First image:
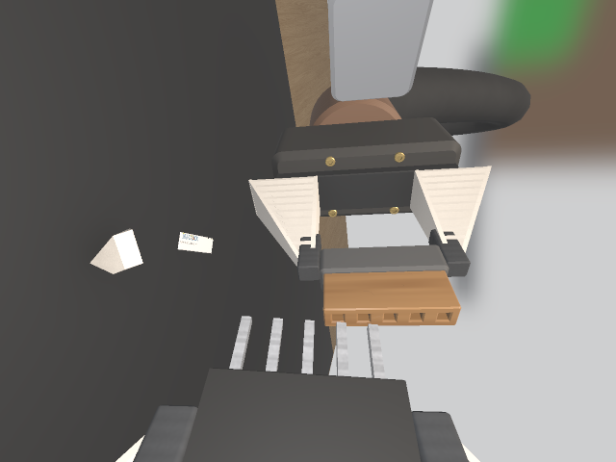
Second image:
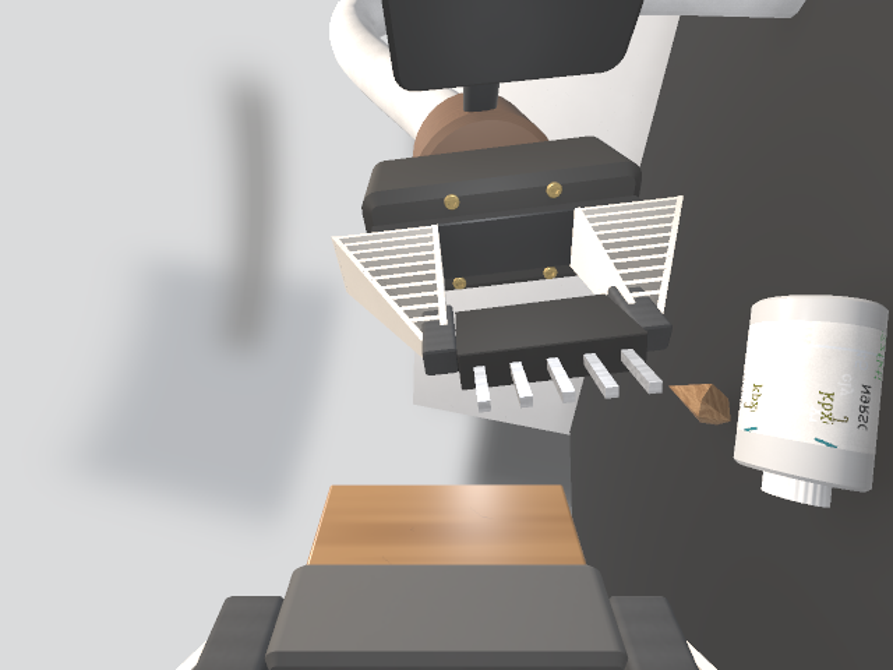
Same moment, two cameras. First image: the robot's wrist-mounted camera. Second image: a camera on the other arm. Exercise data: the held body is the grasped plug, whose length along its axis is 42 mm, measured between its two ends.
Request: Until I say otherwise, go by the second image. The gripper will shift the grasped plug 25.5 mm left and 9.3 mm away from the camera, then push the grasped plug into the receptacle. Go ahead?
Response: No. Tilt the grasped plug's rear end 5° towards the camera, pivoting on its leading end. Turn it 8° counterclockwise, as seen from its rear end. Then make that move, and push it straight in.

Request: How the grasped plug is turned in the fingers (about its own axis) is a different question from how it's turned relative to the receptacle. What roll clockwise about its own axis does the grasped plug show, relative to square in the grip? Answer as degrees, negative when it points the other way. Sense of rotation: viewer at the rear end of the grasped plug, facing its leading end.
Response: 1
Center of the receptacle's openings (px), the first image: x=390, y=317
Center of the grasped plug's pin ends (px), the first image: x=309, y=322
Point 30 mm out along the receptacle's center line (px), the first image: x=412, y=427
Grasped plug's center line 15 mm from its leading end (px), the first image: x=306, y=384
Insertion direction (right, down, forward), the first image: [0.05, -0.60, 0.80]
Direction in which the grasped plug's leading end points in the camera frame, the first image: [0.05, -0.67, 0.74]
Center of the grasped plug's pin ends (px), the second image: x=569, y=397
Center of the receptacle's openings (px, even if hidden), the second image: x=446, y=500
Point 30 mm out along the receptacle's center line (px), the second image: x=446, y=399
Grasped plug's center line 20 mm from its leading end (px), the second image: x=546, y=351
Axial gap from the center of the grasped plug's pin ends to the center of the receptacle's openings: 11.8 mm
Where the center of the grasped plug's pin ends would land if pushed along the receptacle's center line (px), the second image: x=587, y=440
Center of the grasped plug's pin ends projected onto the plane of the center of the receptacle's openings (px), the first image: x=311, y=287

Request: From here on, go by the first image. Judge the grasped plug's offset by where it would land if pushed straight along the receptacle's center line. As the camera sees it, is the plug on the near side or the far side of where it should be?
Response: the near side
